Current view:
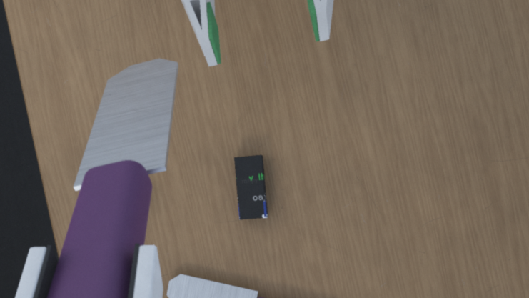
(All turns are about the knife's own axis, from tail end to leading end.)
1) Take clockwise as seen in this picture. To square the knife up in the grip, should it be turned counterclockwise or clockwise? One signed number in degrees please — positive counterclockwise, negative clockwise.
-14

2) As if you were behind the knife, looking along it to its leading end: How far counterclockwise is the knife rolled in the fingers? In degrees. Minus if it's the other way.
14
